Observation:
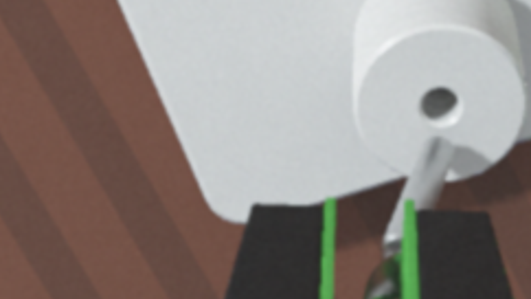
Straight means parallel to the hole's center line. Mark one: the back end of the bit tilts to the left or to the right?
left
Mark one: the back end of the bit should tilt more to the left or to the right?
right
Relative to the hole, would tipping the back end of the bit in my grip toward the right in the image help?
Yes
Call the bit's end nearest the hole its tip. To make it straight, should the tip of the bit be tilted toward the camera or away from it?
The tip should be tilted 6° toward the camera.
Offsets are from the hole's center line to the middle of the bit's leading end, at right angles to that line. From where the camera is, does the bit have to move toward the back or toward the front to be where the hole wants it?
front
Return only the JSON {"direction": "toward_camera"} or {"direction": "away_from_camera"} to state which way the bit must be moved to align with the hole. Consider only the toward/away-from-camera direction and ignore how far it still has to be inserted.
{"direction": "toward_camera"}
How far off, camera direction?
4.2 mm too far from the camera.
